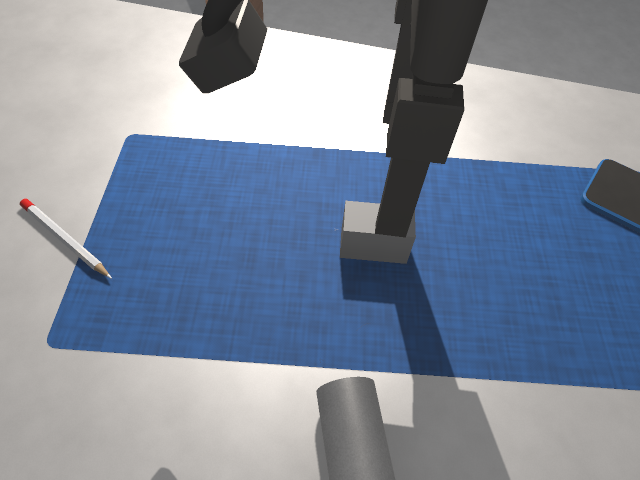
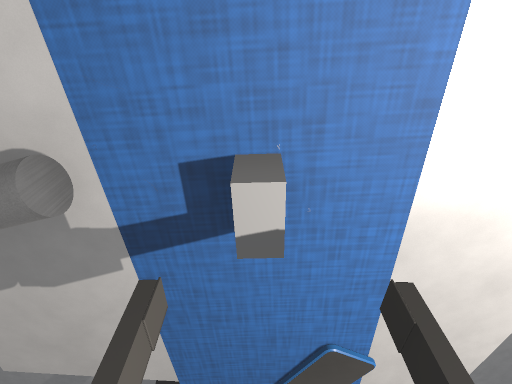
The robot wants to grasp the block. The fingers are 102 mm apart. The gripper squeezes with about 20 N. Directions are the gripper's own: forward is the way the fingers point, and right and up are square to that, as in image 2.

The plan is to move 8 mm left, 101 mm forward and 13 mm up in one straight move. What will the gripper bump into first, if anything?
The table

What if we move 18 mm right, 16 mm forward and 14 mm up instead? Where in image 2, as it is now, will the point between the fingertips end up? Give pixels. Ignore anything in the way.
(312, 246)

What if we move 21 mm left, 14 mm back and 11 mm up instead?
(226, 305)

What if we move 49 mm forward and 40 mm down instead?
(268, 272)

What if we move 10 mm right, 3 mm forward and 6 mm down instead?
(294, 296)
